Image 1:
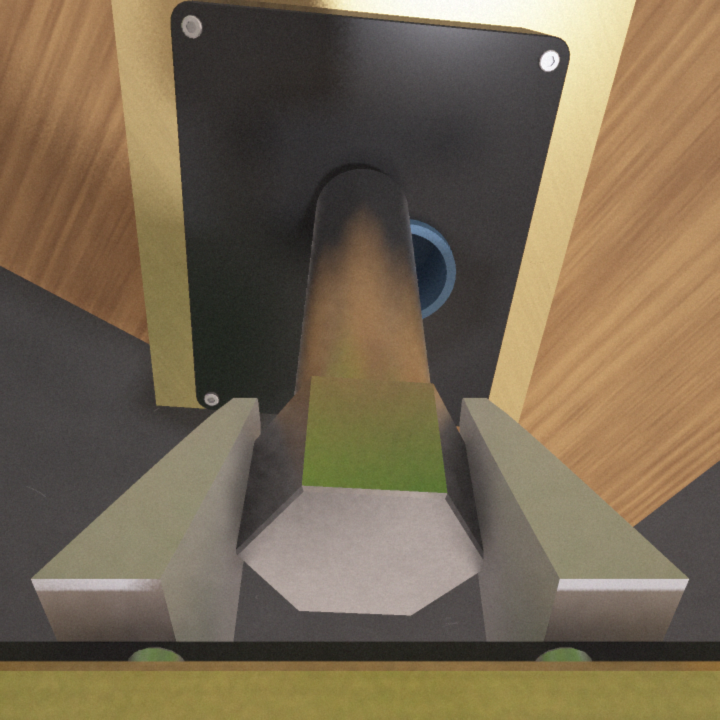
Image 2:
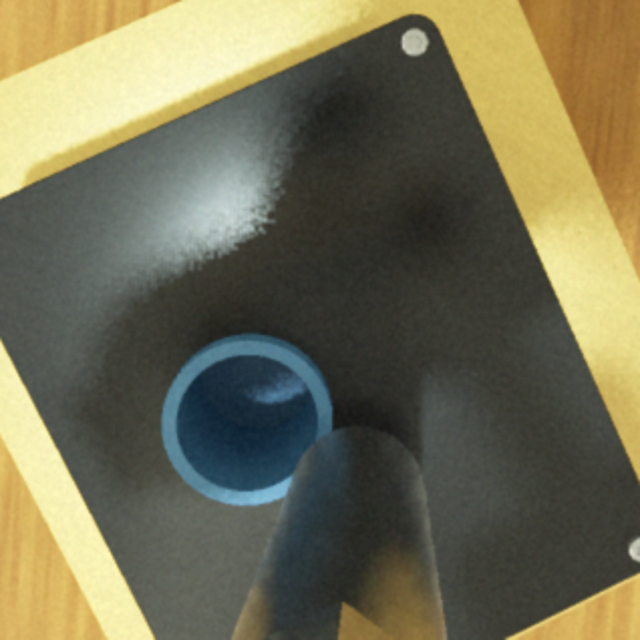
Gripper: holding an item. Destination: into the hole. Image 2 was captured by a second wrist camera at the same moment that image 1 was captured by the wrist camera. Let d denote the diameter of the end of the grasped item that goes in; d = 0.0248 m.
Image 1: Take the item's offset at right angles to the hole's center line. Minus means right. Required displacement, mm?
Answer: -9.6 mm

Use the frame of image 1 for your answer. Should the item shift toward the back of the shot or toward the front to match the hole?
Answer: Toward the back

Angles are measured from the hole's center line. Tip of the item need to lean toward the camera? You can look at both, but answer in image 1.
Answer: No

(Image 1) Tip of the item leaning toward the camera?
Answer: Yes
